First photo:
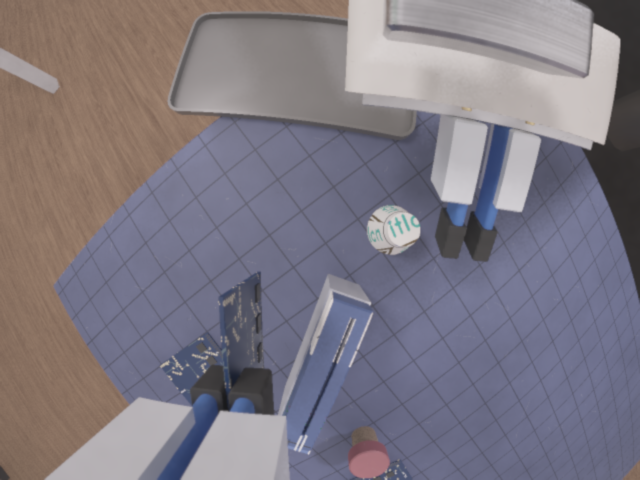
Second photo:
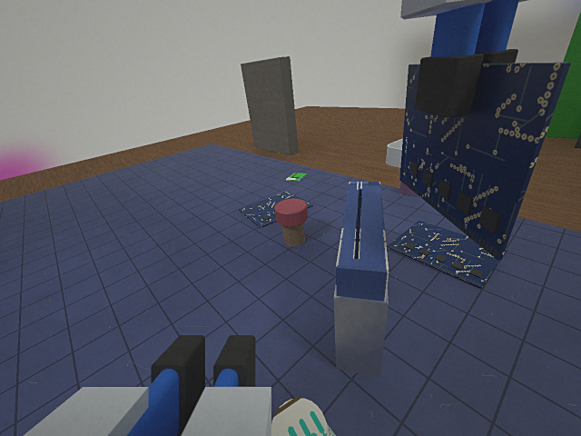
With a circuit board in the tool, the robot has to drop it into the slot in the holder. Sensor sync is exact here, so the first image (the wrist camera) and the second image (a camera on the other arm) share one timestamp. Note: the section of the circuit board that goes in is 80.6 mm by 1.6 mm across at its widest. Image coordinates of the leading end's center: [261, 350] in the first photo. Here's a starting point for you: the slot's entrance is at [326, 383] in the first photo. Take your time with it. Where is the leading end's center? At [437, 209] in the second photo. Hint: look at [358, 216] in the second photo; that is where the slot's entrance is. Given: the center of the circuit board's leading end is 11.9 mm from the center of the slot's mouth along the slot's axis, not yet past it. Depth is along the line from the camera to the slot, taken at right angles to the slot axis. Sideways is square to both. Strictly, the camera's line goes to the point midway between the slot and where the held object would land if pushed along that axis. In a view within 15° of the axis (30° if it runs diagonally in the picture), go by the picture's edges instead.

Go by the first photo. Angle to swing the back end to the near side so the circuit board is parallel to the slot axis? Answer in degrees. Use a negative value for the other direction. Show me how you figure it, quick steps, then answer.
If it were straight, the circuit board would be seen about 25° from end-on
It's seen about 23° from end-on
Its back end leans 25 - 23 = 2° to the near side, so its leading end points to the far side
Final answer: -2

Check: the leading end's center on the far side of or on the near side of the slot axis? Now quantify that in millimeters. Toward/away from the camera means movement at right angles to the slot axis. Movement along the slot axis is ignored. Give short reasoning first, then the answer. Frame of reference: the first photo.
The first photo: leading end at [261, 350], slot at [326, 383]
The second photo: leading end at [437, 209], slot at [358, 216]
Let g be the gap along the axis, d the offset away from the first photo's camera, and s the offset to the right in the first photo
s ≈ -36.5 mm
In the first photo it looks -16.5 mm out along the axis: 0.47 g + 0.86 d + 0.19 s = -16.5
In the second photo it looks 4.2 mm out along the axis: 0.87 g + 0.49 d - 0.07 s = 4.2
Solving: g = 11.8 mm, d = -17.6 mm
Final answer: 17.6 mm to the near side

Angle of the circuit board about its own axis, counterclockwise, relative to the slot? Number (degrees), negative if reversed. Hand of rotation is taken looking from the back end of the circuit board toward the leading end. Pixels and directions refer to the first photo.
20

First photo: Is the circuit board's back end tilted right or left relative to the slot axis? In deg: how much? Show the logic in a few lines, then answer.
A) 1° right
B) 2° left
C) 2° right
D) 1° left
Leading end at [261, 350]
20 mm back along its center line: [255, 366]
If it were straight, that would be at [253, 366]
The difference has a component of 1.5 px right
At about 2.25 px/mm, that's 1.5 / 2.25 = 0.7 mm
Its back end leans asin(0.7 / 20) = 2° that way, so its leading end points left
Final answer: C
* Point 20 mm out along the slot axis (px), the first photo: [326, 401]
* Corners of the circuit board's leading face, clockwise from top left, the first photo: [257, 275], [261, 275], [267, 414], [264, 413]
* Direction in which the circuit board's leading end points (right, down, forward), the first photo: [-0.03, -0.01, 1.00]
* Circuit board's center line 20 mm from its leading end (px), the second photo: [443, 173]
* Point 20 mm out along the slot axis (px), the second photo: [359, 185]
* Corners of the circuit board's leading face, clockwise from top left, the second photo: [400, 181], [403, 181], [498, 257], [493, 257]
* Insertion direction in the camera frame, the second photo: [0.10, 0.86, 0.49]
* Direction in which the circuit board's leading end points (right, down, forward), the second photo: [0.14, 0.85, 0.51]
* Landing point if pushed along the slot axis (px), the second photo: [433, 229]
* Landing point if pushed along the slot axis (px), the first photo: [266, 342]

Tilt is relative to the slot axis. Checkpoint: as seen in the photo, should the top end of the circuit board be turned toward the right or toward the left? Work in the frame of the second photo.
right

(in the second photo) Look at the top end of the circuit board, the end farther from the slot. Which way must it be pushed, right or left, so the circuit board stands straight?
Right
